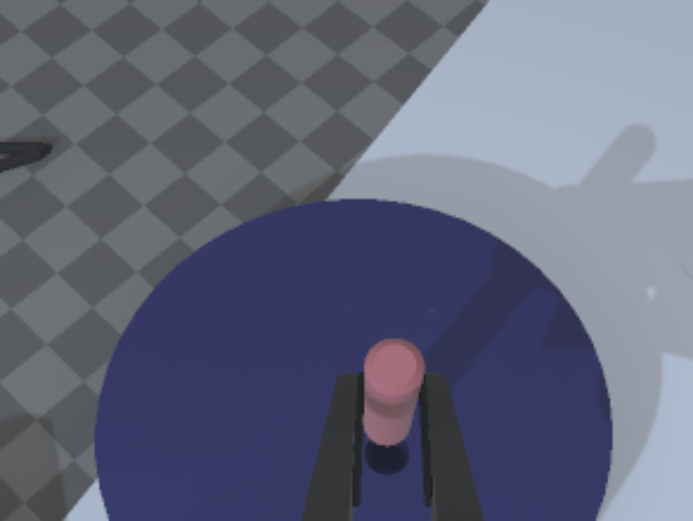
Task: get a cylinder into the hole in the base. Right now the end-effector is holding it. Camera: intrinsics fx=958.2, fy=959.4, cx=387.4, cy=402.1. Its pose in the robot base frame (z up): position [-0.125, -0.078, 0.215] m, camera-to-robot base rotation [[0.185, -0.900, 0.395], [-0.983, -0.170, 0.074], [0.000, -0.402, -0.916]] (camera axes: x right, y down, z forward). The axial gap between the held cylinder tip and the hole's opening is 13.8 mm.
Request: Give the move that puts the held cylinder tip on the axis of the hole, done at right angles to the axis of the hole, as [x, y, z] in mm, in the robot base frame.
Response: [-1.3, -0.3, 0.0]

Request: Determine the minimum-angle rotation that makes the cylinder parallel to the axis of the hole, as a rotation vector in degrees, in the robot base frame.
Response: [-4, 10, 0]

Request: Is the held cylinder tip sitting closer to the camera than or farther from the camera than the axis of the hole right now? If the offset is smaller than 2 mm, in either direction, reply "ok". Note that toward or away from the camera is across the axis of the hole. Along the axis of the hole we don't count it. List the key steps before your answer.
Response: Bottom at [386, 424], hole at [387, 453]
Gap along the axis ≈ 13.8 mm
Pushed straight in, it lands at [386, 447]
Its miss has a component of 5.7 px farther from the camera
Scale that way ≈ 4.22 px/mm
Offset = 5.7 / 4.22 = 1.4 mm
So: ok

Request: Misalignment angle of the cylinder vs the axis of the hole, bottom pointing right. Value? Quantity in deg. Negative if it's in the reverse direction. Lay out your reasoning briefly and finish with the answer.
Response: Bottom at [386, 424]
30 mm back along its center line: [391, 390]
If it were straight, that would be at [386, 360]
The difference has a component of 4.7 px right
At about 5.57 px/mm, that's 4.7 / 5.57 = 0.8 mm
Its top leans asin(0.8 / 30) = 2° that way, so its bottom points left
So: -2

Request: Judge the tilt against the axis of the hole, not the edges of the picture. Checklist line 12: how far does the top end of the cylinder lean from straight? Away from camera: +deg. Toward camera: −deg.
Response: -11°

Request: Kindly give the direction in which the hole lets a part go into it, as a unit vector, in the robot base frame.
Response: [0.00, 0.00, -1.00]

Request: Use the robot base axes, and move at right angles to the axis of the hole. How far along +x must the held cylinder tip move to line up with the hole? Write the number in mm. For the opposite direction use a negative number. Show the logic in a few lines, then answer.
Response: Move right ≈ 0.0 mm, along [0.19, -0.98, 0.00]
Move farther from the camera ≈ -1.3 mm, along [0.98, 0.19, 0.00]
x: 0.0 × 0.19 + -1.3 × 0.98 = -1.3 mm
So: -1.3
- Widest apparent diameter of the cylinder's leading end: 33 px
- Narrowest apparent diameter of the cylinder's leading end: 32 px
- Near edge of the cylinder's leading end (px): [386, 440]
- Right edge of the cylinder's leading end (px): [403, 424]
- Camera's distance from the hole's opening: 21.3 cm
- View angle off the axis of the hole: 21°
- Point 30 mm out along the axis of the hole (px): [386, 398]
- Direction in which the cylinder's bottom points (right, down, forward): [-0.03, 0.22, 0.98]
